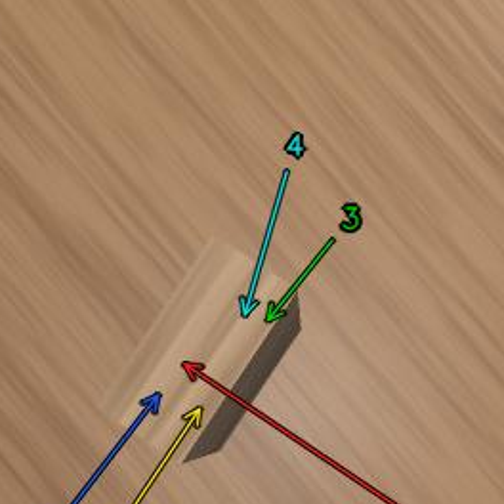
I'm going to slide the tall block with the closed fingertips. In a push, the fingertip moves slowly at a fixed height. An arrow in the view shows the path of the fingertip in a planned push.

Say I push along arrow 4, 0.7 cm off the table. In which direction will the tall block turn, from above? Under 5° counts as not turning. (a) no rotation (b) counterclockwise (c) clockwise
a
